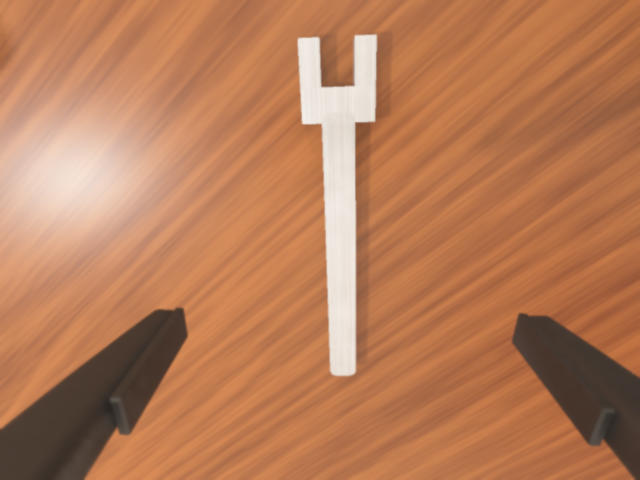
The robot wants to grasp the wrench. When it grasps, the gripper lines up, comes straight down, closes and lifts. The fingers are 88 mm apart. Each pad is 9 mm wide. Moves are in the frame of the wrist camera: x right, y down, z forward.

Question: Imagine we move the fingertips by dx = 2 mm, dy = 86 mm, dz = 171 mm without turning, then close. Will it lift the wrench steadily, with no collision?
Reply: No

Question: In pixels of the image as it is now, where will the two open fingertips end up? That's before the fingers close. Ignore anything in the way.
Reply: (274, 383) and (392, 385)

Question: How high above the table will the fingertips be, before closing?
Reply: 9 mm

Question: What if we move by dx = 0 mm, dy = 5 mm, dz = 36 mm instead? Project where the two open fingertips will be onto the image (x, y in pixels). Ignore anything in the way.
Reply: (222, 313) and (461, 317)

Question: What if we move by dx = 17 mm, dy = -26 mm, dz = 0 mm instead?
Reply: (250, 225) and (579, 229)
